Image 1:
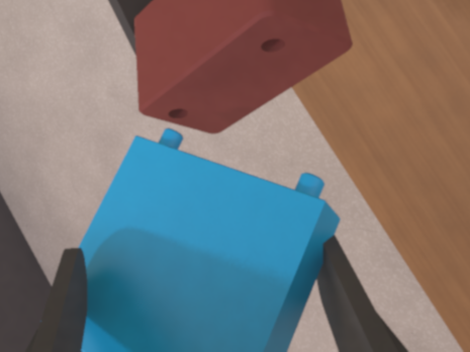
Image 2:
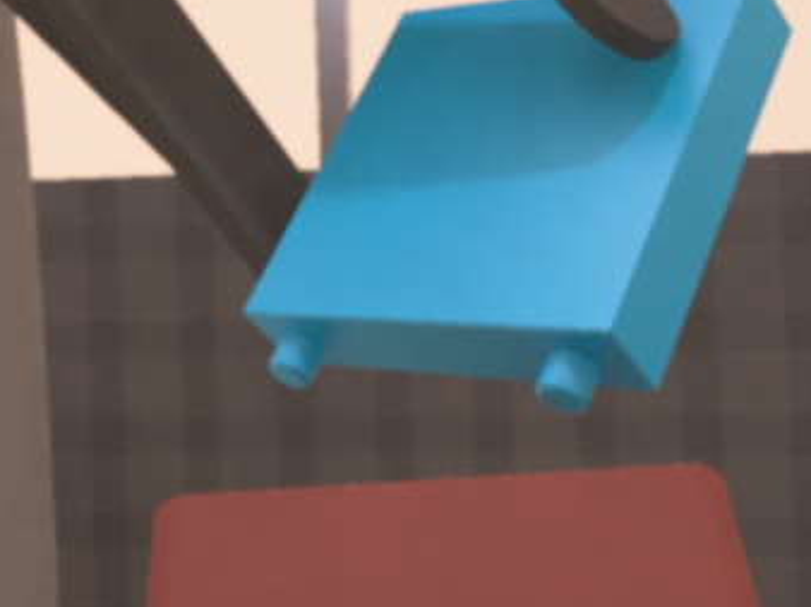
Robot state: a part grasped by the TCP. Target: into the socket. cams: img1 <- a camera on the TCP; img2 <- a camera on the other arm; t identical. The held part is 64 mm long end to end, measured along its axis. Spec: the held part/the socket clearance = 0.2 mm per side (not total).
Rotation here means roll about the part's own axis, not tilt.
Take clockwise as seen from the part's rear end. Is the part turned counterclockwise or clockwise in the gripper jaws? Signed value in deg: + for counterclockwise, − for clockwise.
28

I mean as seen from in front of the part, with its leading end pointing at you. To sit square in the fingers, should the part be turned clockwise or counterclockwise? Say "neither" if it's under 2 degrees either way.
Counterclockwise
